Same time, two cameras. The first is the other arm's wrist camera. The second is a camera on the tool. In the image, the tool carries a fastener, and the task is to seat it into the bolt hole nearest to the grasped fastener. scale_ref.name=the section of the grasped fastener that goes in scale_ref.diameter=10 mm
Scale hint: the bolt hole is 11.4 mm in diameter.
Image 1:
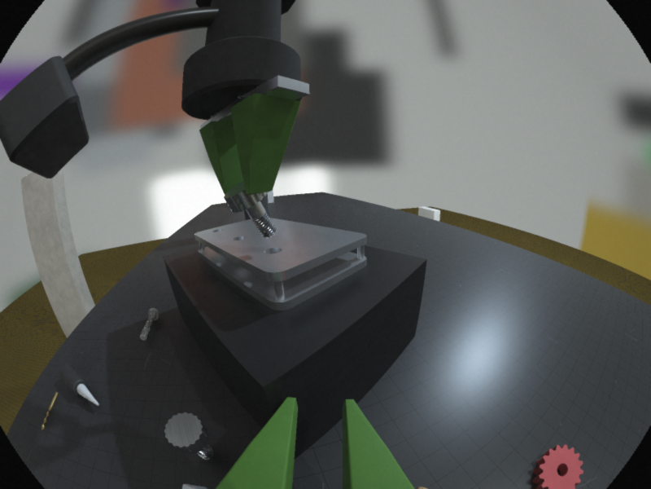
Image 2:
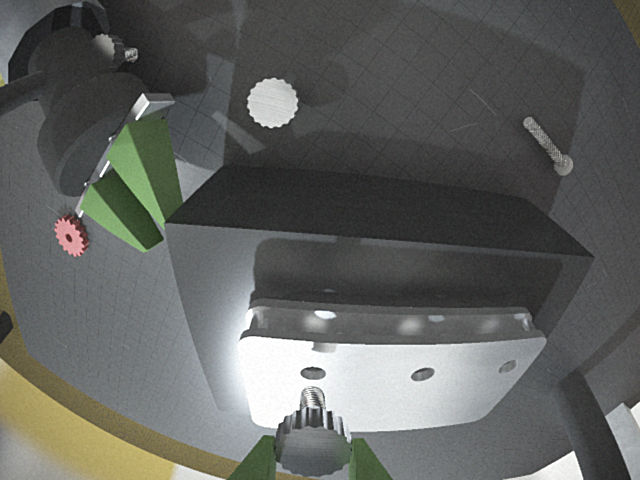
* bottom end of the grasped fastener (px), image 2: (312, 394)
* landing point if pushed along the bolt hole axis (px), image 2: (313, 372)
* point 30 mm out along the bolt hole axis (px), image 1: (267, 202)
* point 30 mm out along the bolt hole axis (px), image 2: (310, 437)
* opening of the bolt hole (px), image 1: (273, 250)
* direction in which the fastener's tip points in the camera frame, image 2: [-0.03, -0.07, 1.00]
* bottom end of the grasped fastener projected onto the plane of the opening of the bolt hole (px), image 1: (271, 251)

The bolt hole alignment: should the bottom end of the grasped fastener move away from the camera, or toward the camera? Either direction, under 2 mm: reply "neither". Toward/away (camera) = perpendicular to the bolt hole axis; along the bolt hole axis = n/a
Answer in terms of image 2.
neither
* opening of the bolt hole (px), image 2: (313, 373)
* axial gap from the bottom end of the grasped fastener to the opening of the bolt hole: 11 mm

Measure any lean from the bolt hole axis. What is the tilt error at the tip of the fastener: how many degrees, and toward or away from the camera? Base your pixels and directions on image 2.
26° away from the camera

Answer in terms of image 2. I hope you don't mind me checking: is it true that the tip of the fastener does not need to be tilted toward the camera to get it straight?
No
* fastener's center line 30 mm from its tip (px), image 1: (245, 192)
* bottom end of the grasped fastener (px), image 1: (269, 233)

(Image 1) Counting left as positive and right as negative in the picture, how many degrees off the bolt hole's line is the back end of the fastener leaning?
22°

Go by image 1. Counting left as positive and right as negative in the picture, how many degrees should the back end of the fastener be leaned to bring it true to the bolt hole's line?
-22°
